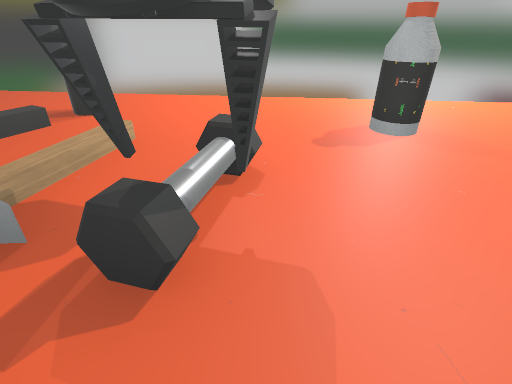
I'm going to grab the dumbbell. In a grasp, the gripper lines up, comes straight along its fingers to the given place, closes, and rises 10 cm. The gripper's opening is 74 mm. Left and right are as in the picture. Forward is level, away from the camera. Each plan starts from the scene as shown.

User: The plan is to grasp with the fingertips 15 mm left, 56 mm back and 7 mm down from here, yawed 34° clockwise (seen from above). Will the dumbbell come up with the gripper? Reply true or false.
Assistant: false

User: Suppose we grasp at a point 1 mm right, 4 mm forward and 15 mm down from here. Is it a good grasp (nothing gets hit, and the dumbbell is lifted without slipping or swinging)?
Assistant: Yes

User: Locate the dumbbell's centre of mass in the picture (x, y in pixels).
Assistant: (197, 176)

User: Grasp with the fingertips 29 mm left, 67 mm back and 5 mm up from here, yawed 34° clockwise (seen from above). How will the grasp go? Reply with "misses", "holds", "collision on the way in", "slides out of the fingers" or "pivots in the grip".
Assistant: slides out of the fingers

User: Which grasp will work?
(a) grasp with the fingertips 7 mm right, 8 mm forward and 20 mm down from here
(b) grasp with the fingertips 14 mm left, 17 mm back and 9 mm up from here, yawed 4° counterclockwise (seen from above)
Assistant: (a)

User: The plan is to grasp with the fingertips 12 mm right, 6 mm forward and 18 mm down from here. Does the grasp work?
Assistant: Yes

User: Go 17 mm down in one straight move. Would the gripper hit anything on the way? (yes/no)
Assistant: no

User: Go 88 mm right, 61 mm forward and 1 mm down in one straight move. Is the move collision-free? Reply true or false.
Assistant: false
